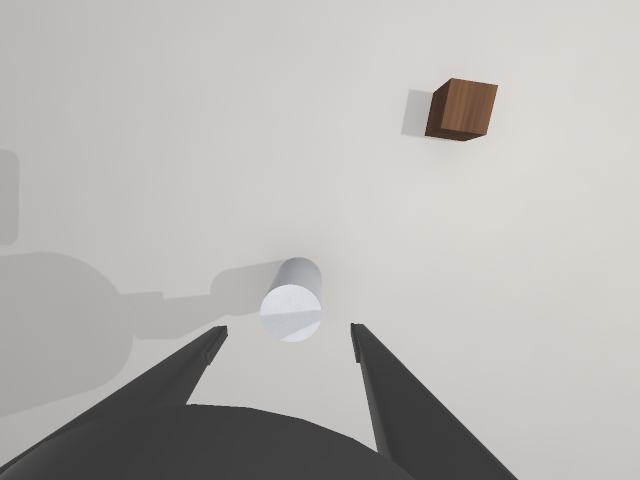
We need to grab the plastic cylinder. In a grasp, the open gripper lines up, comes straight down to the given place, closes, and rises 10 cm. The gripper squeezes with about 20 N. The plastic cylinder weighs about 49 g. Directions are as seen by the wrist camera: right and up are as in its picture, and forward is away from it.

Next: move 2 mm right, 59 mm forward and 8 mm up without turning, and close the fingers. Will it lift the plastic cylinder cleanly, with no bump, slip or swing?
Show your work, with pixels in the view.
Open fingertips: (258, 291) and (343, 289)
Their height above the table: 24 mm
Way in: clear.
The fingers overlap it by 36 mm from their tips.
Width at the pads: 33 mm
Once gripped, the pads press on it head-on.
Weight: about 49 g
Center of mass: (295, 293), 0 mm horizontally from the middle of where it's gripped
The pads can hold that.
Answer: Yes.
